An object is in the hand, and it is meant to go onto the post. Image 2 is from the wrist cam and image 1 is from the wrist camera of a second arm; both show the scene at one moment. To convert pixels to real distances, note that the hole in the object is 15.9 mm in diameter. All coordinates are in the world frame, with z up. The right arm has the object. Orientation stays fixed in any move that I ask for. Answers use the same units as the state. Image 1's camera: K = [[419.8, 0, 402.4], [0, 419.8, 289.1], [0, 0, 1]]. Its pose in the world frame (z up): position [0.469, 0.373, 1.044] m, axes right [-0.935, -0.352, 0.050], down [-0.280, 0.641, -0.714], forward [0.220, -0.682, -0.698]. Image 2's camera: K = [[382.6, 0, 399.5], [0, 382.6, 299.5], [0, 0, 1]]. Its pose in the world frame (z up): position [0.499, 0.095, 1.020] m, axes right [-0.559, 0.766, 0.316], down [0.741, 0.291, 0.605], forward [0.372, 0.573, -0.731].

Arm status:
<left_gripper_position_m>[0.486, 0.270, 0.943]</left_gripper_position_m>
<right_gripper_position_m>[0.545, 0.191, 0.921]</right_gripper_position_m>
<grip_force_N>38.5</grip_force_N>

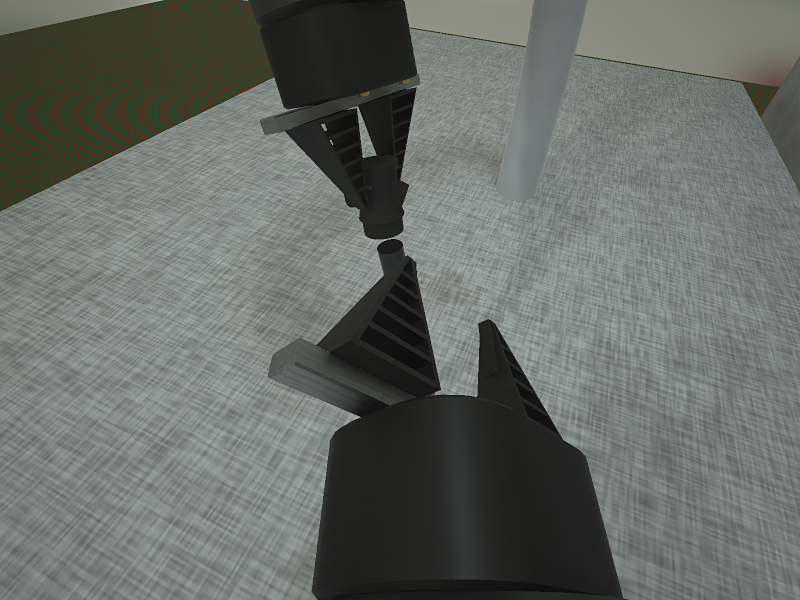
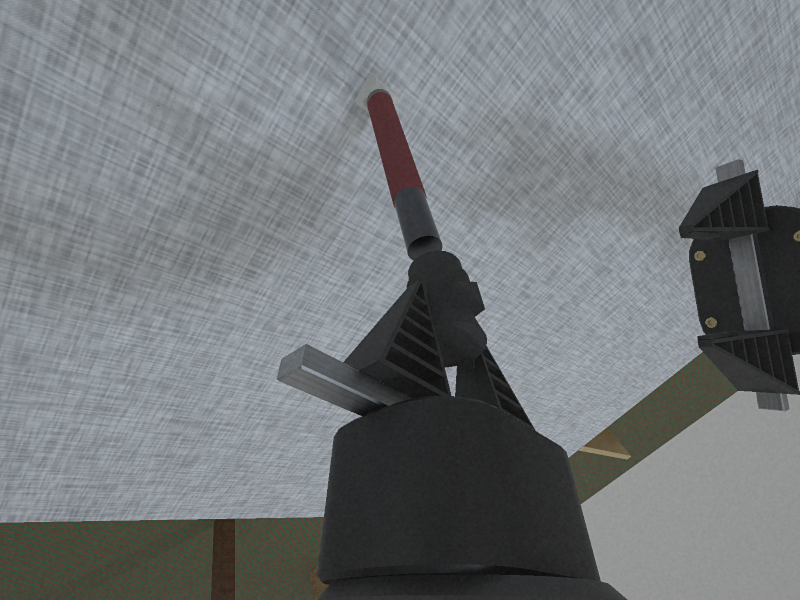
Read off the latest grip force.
38.5 N

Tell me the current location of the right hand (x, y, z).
[0.545, 0.191, 0.921]

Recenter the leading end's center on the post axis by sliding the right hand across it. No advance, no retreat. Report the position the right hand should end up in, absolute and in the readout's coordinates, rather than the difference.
[0.545, 0.189, 0.921]
